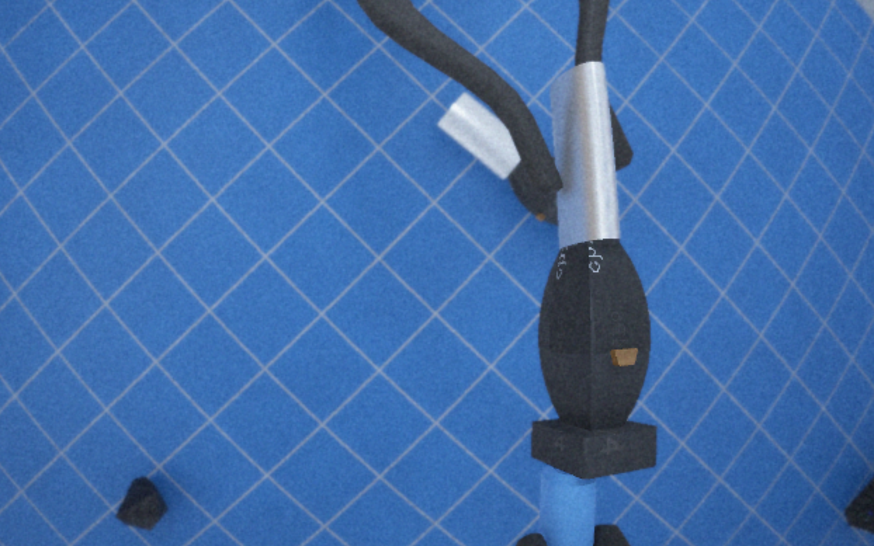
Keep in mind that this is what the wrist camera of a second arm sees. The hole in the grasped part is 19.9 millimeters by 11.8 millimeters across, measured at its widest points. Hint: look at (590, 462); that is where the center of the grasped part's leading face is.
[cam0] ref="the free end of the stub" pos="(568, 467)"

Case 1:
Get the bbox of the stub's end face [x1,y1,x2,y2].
[550, 460, 586, 474]
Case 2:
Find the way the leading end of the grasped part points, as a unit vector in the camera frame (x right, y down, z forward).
[-0.01, 0.95, -0.31]
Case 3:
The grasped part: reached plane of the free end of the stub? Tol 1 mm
Yes
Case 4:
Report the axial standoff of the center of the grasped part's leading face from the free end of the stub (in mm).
0.1 mm
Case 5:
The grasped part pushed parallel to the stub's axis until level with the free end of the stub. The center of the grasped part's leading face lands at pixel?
(590, 463)
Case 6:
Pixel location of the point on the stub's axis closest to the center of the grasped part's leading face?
(568, 466)
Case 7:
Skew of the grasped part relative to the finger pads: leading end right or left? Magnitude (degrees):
Left, 19°
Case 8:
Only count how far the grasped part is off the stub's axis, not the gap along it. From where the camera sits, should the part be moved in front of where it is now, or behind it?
in front
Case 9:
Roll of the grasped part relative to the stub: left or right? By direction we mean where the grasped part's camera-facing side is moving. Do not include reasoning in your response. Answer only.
Right
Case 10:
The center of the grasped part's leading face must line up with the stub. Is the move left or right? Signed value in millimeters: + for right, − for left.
-4.9
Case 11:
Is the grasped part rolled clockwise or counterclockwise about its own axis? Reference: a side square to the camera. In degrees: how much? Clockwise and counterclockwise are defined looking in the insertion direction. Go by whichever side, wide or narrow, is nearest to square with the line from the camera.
Counterclockwise, 30°
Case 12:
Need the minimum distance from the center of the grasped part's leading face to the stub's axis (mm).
6.0 mm
